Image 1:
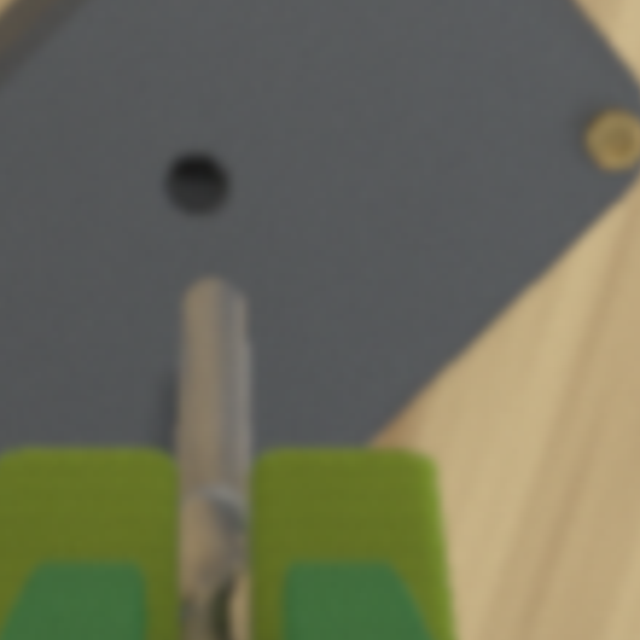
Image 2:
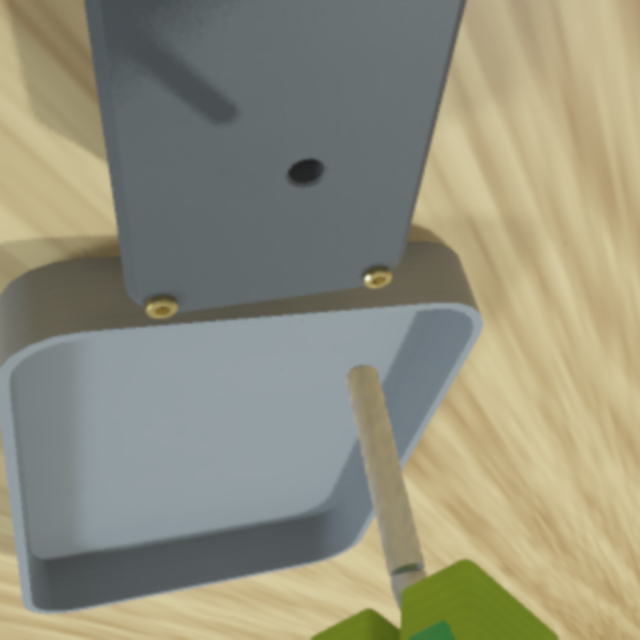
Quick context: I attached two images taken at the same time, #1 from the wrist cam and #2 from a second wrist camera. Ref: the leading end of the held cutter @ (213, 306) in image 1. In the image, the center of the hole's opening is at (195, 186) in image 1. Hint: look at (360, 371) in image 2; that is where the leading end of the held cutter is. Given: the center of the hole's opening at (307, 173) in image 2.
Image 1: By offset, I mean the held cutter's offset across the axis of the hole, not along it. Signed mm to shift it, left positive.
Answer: 1.7 mm

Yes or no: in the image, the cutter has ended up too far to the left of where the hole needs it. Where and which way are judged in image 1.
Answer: No

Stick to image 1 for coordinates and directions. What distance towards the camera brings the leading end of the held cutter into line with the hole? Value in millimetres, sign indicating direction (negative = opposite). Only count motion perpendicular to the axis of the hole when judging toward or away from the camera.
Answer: -3.1

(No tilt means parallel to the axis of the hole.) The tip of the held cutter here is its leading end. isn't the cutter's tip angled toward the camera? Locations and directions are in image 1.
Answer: yes

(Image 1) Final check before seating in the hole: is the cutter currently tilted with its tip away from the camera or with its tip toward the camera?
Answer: It is tilted with its tip 3° toward the camera.
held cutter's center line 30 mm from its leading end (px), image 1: (213, 552)
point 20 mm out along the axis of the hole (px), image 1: (192, 273)
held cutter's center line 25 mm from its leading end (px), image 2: (403, 553)
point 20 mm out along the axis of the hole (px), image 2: (334, 276)
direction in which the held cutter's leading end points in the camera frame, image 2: [-0.25, -0.73, 0.64]
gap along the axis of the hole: 33.7 mm
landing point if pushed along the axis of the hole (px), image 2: (311, 187)
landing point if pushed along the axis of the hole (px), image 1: (214, 152)
